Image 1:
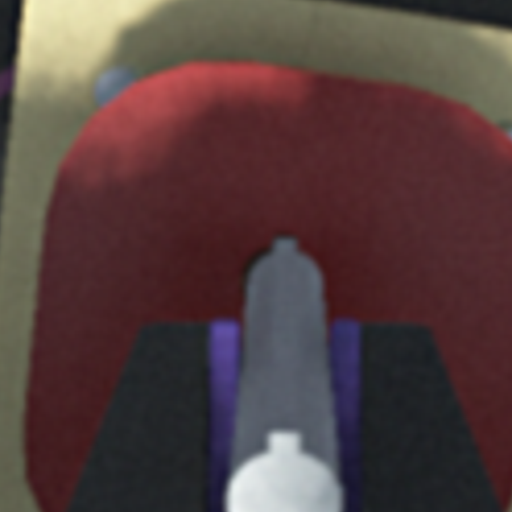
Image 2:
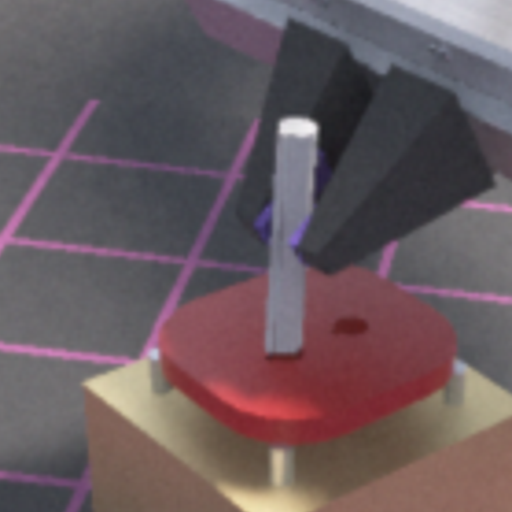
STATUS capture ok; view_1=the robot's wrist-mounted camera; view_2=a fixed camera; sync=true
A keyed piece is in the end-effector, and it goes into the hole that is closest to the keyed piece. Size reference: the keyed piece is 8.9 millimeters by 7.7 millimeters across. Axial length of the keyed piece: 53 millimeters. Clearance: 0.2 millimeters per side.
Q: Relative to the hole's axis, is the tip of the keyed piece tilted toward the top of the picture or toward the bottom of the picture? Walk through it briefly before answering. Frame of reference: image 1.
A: Tip at [285, 285]
50 mm back along its center line: [284, 486]
If it were straight, that would be at [302, 448]
The difference has a component of 37.7 px toward the bottom of the picture
At about 13.38 px/mm, that's 37.7 / 13.38 = 2.8 mm
Its back end leans asin(2.8 / 50) = 3° that way, so its tip points toward the top of the picture
So: Up

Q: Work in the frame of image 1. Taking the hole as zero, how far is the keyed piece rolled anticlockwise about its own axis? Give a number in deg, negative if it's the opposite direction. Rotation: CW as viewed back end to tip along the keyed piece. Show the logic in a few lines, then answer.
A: Across its tip, its midline runs from [249, 285] to [321, 285]
Matched to the hole, that would run from [249, 280] to [320, 291]
So it's rolled about 9° anticlockwise
So: +9

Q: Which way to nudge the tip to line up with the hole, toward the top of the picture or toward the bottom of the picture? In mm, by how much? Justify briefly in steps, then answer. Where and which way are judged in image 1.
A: Tip at [285, 285], hole at [278, 282]
Gap along the axis ≈ 1.9 mm
Pushed straight in, it lands at [284, 281]
Its miss has a component of 0.8 px toward the top of the picture
Scale that way ≈ 9.15 px/mm
Offset = 0.8 / 9.15 = 0.1 mm
So: Down, 0.1 mm
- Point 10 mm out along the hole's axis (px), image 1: [280, 305]
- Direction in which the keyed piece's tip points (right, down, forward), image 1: [0.00, -0.30, 0.95]
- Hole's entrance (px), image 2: [286, 352]
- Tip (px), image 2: [283, 344]
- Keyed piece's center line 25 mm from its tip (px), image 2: [290, 245]
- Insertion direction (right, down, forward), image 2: [-0.10, 0.79, 0.60]
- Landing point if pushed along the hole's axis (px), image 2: [284, 351]

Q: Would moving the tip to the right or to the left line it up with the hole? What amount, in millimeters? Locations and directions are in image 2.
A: Right, 0.5 mm
